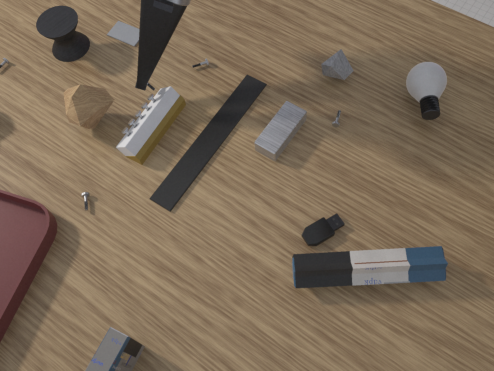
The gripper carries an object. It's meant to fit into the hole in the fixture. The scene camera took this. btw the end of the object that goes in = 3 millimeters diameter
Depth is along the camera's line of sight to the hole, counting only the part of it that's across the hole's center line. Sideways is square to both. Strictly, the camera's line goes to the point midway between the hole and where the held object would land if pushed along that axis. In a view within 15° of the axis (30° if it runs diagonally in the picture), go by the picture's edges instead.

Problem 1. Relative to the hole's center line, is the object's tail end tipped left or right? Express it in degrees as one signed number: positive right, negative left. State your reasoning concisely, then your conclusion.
Tip at [154, 89]
10 mm back along its center line: [146, 82]
If it were straight, that would be at [146, 82]
The difference has a component of 0.7 px left
At about 1.03 px/mm, that's 0.7 / 1.03 = 0.7 mm
Its tail end leans asin(0.7 / 10) = 4° that way, so its tip points right
Answer: -4
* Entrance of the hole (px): [160, 93]
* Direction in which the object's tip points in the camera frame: [0.65, 0.56, 0.52]
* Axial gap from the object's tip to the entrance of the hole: 6.7 mm
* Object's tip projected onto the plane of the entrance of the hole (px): [158, 94]
